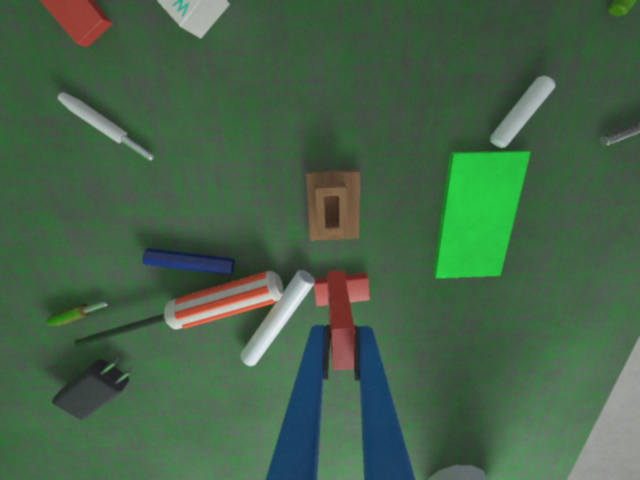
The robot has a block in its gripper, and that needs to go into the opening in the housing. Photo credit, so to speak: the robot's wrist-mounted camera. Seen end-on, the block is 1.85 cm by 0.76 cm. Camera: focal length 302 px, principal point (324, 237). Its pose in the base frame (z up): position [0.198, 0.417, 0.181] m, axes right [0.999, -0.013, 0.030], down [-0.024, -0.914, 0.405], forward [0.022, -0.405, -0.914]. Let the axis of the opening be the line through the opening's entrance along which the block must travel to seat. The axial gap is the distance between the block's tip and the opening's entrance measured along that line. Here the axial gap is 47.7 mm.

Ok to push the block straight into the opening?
Not yet. Move the block 3 mm right and 20 mm toward the camera. Then guide it straight in.
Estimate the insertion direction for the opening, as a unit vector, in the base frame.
[0.00, 0.00, -1.00]
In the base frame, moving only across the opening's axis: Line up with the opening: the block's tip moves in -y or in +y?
+y
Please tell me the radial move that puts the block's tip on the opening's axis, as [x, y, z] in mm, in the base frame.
[0.7, 19.8, 0.0]
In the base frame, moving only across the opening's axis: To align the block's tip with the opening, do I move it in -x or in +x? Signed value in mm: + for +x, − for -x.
1
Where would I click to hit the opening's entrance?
(331, 212)
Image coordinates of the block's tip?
(336, 288)
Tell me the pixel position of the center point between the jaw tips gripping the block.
(341, 329)
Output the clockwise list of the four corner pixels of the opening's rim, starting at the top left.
(324, 196), (338, 195), (339, 227), (325, 228)
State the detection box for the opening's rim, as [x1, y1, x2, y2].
[324, 195, 339, 228]
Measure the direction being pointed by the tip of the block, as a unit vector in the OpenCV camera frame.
[-0.03, -0.40, 0.91]
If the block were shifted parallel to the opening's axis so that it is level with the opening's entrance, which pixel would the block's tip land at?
(330, 243)
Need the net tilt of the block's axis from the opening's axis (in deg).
0°
